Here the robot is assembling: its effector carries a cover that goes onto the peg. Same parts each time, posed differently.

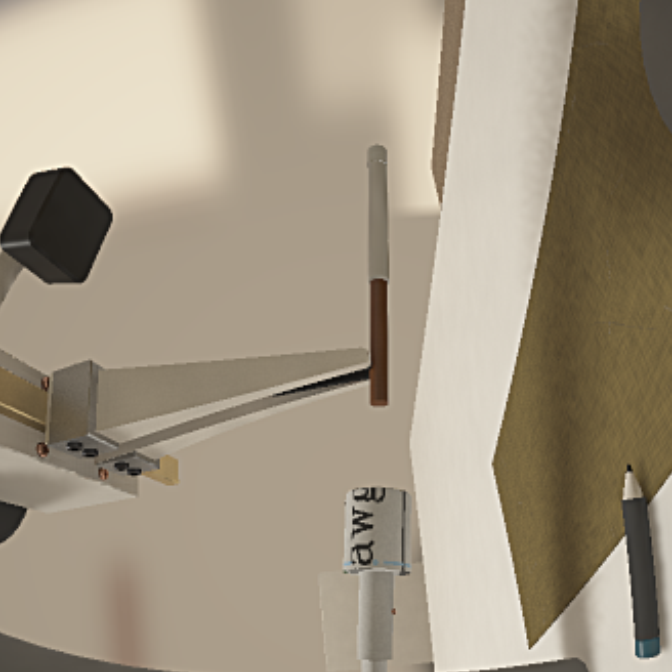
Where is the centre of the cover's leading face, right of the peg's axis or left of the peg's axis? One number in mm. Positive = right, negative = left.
-0.2

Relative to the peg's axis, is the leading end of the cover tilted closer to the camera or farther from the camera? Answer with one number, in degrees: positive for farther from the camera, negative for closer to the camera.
2

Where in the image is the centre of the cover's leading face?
[378, 495]

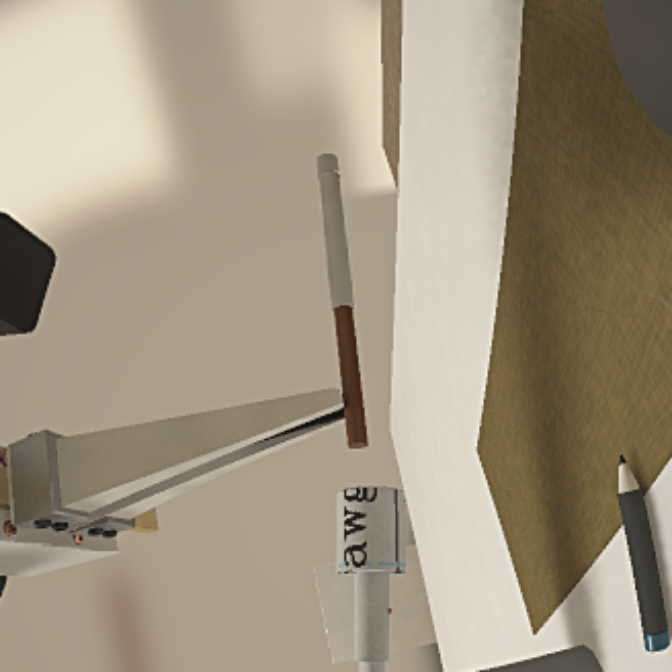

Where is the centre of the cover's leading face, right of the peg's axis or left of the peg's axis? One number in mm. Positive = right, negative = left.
1.9

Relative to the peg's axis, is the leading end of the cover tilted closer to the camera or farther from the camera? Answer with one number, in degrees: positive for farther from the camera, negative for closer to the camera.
1

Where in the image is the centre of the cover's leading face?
[370, 493]

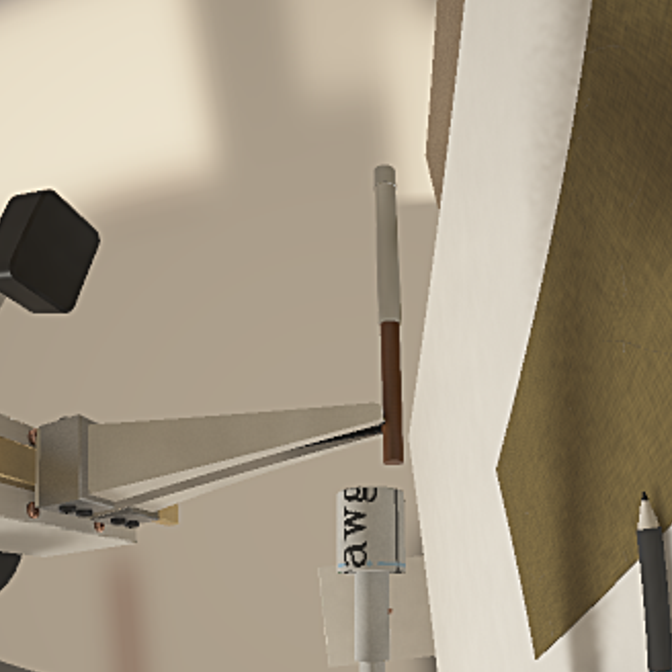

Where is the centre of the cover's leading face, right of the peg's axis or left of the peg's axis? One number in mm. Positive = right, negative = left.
-6.1

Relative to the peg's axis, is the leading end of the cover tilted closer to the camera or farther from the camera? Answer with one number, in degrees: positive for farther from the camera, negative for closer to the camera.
0

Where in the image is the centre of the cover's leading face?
[370, 493]

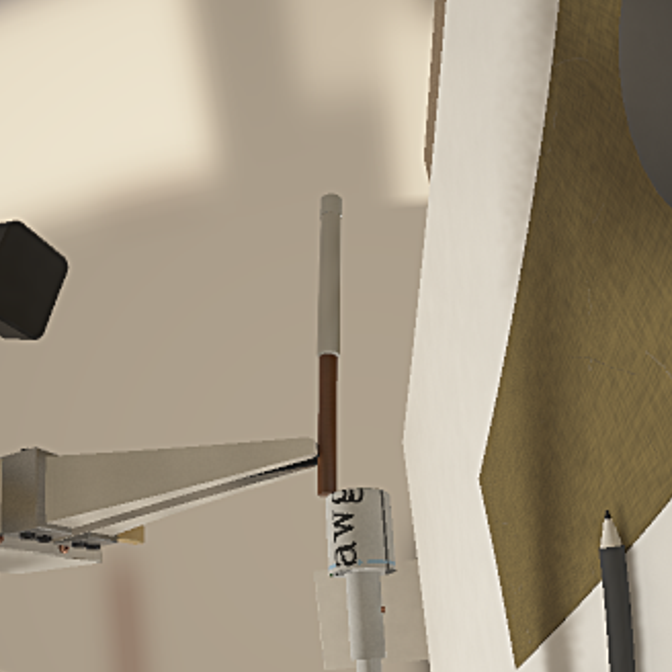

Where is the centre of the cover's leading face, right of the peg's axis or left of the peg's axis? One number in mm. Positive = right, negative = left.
8.1

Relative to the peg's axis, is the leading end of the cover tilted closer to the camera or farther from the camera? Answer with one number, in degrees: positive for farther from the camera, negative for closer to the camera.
5

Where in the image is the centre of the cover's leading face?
[357, 497]

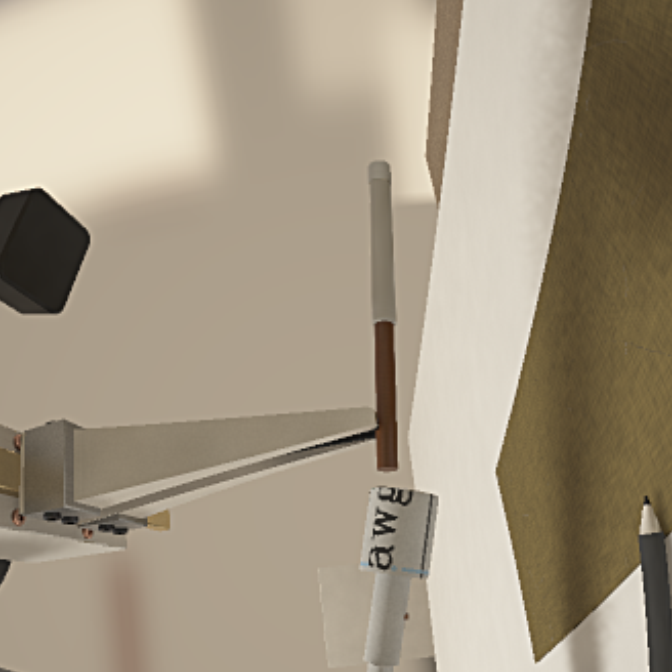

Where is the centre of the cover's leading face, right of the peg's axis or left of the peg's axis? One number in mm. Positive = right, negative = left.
4.2

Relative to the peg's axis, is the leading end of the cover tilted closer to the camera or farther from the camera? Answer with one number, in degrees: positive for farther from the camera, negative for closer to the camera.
-4

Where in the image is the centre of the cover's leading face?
[404, 493]

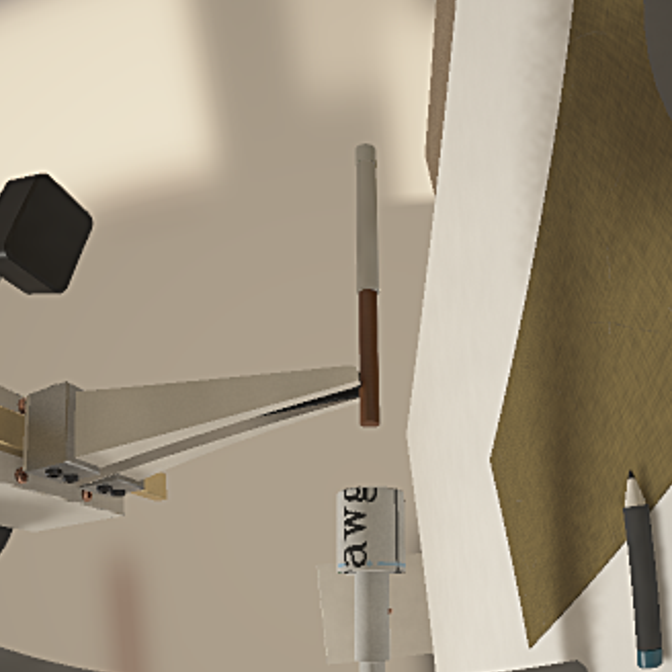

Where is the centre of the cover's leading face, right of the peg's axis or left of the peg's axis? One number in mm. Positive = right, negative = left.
0.0

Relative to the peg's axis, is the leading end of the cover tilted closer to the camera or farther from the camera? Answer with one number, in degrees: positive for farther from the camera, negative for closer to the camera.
0

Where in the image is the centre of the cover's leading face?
[370, 493]

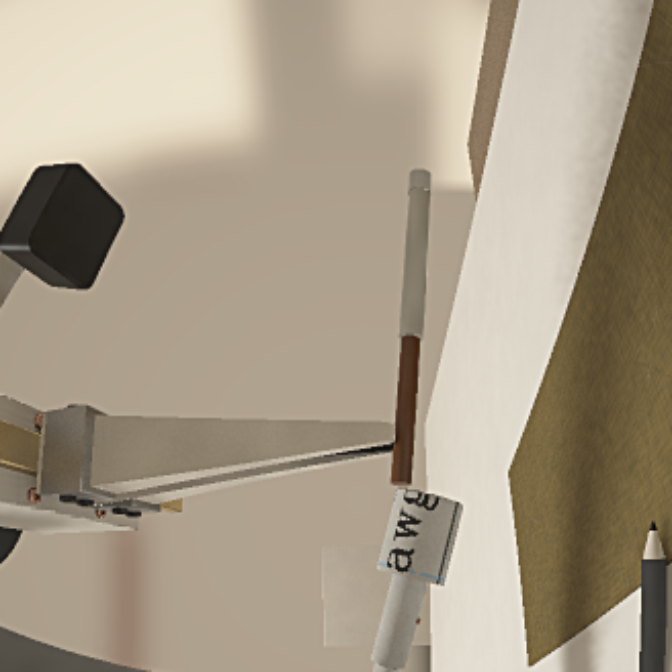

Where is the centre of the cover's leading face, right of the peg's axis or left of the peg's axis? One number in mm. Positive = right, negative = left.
7.6

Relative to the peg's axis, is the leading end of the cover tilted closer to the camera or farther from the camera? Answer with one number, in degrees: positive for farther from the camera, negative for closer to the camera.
-3

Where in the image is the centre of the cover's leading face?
[430, 497]

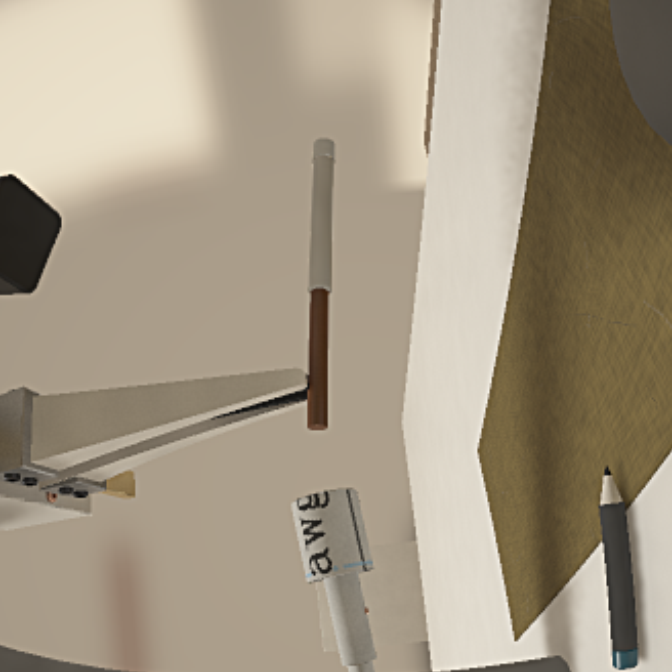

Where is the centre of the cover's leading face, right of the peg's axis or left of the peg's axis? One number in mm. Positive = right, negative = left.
1.8

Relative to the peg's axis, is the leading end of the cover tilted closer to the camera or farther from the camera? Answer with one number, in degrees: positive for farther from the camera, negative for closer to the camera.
1

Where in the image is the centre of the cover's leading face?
[323, 497]
